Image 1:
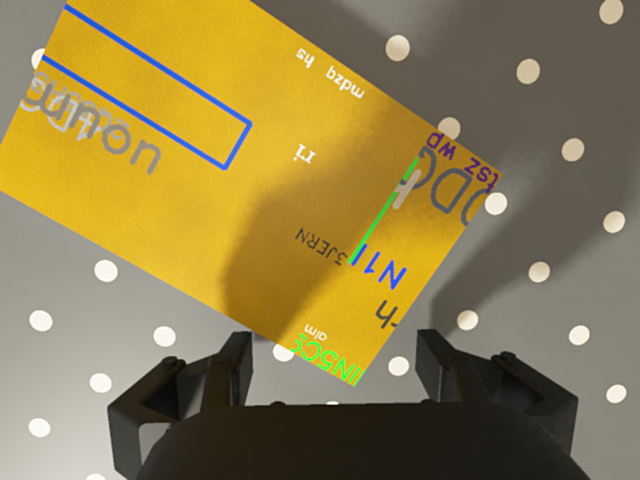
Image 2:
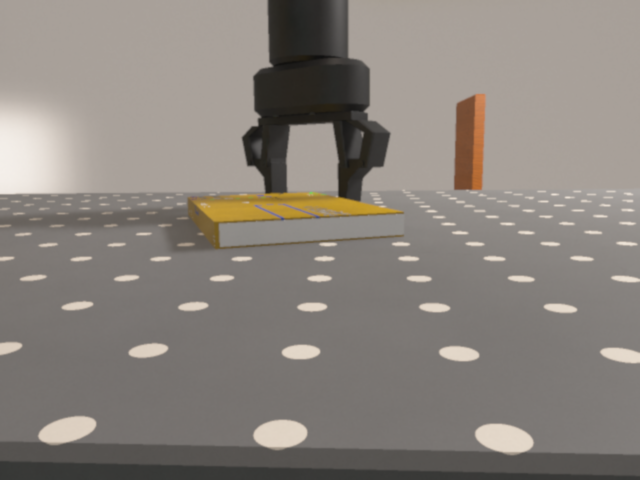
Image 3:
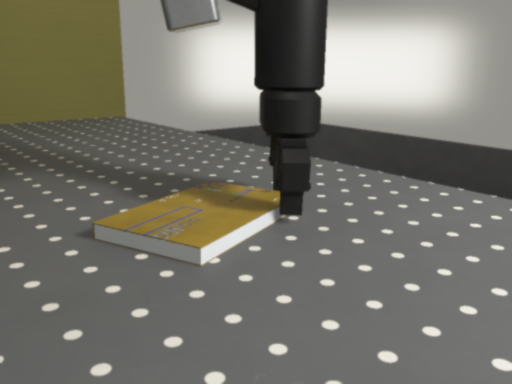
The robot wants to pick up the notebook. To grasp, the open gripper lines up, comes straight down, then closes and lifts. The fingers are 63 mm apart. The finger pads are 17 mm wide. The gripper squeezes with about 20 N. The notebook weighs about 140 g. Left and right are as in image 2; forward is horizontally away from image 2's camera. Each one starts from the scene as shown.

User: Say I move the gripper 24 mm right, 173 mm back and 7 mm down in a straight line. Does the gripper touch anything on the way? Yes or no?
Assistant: Yes

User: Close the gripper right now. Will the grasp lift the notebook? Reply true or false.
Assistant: false

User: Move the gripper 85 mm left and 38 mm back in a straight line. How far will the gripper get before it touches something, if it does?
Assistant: About 3 mm
